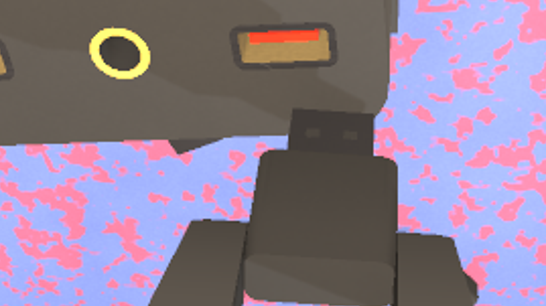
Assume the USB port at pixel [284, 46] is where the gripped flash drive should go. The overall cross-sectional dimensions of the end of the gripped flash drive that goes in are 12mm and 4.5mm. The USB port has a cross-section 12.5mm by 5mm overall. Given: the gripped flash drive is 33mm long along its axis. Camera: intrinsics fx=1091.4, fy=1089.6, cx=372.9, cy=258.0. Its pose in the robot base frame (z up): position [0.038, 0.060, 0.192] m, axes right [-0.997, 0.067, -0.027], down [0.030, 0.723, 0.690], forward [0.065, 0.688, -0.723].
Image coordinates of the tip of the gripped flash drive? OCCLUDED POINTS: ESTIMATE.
(333, 122)
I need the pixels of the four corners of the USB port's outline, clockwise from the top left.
(237, 33), (326, 29), (330, 59), (242, 63)
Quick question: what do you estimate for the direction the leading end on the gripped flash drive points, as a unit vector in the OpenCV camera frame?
[0.03, -0.69, 0.72]
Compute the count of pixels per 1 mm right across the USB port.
7.2
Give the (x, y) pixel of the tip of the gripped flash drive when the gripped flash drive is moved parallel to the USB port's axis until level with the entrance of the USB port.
(333, 116)
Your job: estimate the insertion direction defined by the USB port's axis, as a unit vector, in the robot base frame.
[0.00, 0.00, -1.00]
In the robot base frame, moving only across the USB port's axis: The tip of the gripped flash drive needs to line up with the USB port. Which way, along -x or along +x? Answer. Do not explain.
+x
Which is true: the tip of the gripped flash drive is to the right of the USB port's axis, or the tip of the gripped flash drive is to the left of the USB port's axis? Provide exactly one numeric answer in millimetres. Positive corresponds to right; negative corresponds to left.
8.2
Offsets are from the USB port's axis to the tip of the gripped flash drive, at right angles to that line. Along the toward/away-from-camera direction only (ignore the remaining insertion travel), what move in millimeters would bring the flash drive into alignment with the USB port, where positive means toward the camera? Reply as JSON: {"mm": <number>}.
{"mm": 10.8}
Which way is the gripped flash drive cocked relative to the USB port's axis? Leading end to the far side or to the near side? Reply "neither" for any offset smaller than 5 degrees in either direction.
neither
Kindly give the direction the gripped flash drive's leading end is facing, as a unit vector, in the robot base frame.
[0.00, 0.00, -1.00]
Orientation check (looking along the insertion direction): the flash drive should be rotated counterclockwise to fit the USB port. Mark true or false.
True
